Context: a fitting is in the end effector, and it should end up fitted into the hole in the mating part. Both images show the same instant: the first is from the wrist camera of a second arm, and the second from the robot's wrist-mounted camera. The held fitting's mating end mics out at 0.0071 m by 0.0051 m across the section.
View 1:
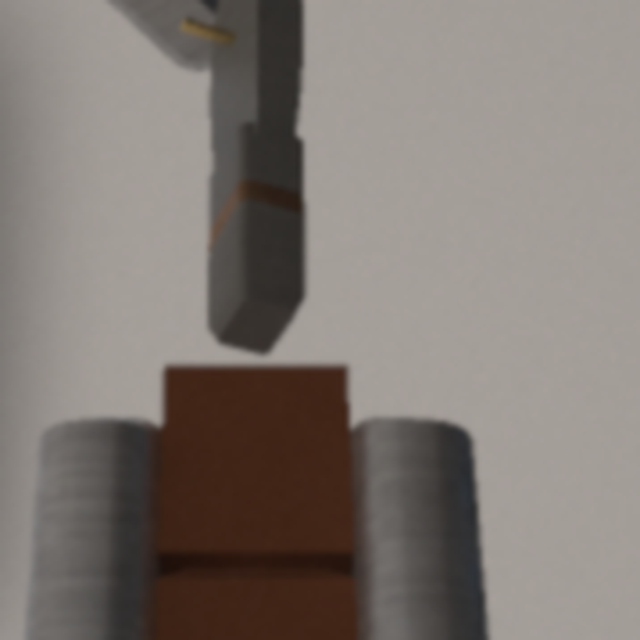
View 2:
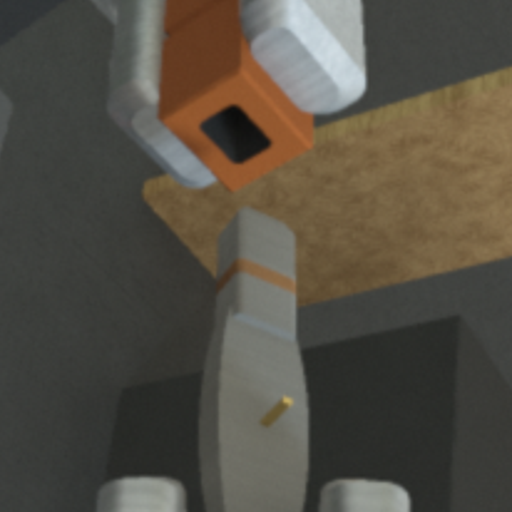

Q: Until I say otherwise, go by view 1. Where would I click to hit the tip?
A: x=256, y=327
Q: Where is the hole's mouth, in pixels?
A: x=255, y=422
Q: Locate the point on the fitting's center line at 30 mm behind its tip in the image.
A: x=255, y=24
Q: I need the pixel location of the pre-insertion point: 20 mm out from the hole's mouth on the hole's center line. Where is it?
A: x=255, y=189
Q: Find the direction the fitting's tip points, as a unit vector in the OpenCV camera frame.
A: [0.00, 0.82, -0.58]
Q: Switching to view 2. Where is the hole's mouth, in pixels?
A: x=235, y=135
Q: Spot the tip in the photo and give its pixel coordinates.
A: x=256, y=227
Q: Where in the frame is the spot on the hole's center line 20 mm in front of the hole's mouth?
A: x=232, y=268
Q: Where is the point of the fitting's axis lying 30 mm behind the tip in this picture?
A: x=253, y=454
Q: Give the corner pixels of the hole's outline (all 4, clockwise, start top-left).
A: x=195, y=125, x=235, y=101, x=275, y=144, x=236, y=167
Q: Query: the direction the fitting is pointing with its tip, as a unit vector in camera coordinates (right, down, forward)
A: [0.03, -0.82, 0.56]
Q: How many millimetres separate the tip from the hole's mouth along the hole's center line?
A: 11 mm
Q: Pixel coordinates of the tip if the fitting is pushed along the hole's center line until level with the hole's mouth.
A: x=257, y=158
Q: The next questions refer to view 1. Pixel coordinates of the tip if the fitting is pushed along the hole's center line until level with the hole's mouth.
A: x=256, y=457
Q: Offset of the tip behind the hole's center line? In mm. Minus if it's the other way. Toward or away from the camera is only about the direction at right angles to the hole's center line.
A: 4
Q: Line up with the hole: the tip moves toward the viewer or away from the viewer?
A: toward
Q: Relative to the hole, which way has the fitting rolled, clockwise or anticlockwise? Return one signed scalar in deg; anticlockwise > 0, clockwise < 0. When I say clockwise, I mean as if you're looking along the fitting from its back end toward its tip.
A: 23
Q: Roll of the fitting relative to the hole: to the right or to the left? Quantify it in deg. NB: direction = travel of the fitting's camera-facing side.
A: right, 23 deg
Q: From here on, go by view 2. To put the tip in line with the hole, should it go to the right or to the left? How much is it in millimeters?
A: left, 2 mm
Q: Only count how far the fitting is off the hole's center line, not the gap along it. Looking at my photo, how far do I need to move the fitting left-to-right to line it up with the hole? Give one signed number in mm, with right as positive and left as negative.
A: -2 mm
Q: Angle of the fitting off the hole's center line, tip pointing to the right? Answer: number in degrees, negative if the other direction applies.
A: 0
